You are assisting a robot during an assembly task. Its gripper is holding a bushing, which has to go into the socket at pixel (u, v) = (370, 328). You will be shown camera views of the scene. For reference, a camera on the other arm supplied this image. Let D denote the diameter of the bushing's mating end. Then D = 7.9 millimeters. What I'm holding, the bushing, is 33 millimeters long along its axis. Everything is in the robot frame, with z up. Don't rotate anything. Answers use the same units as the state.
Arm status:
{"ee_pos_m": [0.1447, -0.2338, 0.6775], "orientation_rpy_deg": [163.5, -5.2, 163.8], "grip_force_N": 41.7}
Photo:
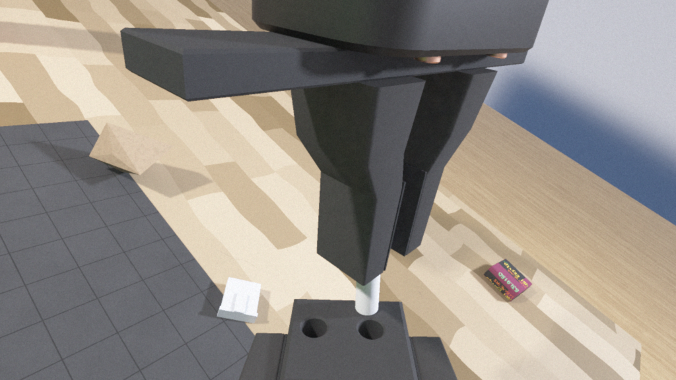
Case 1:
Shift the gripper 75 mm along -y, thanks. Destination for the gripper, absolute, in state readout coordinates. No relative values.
[0.1447, -0.3088, 0.6775]
